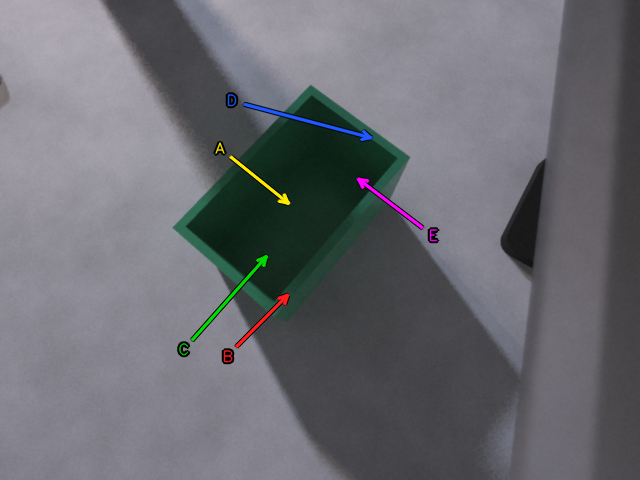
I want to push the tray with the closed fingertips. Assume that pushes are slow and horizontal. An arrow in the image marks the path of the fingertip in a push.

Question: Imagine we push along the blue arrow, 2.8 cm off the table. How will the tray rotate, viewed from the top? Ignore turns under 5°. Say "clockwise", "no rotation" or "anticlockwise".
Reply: clockwise
